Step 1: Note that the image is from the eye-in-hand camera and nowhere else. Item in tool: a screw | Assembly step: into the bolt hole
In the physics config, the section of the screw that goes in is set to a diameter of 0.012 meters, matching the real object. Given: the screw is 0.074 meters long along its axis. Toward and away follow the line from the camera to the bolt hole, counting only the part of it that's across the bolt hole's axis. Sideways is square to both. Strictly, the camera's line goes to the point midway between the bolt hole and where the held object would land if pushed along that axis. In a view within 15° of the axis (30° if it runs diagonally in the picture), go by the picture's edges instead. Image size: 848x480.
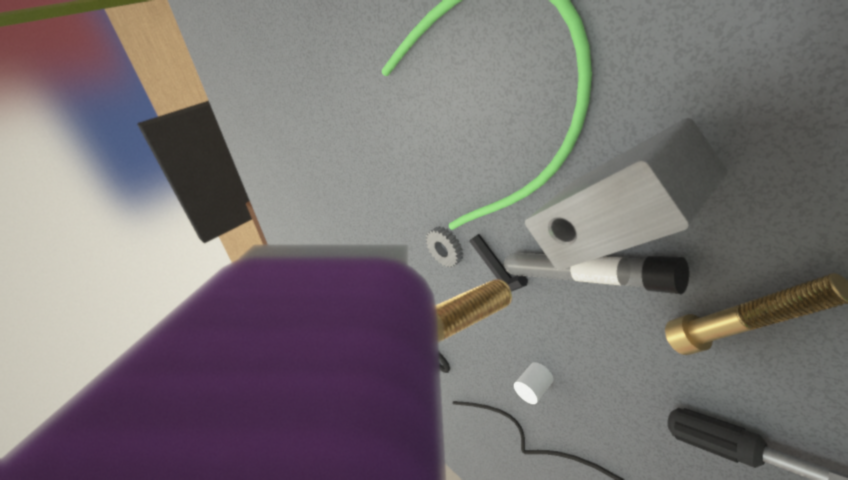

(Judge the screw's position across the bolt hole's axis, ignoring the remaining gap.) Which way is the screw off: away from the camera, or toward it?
away
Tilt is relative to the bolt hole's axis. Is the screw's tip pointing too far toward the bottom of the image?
Yes
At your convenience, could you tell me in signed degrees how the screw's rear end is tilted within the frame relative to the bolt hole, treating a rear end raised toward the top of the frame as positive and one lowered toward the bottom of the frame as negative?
+11.7°
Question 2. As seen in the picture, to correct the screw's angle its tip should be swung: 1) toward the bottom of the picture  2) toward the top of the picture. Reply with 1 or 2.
2
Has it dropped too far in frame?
Yes
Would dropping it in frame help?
No
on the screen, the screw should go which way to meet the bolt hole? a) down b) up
b
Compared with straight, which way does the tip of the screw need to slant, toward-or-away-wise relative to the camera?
Toward the camera
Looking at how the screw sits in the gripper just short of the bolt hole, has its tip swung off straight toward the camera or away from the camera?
Its tip has swung 11.7° away from the camera.
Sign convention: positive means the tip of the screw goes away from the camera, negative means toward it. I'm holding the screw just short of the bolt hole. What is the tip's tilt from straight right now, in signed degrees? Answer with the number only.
11.7
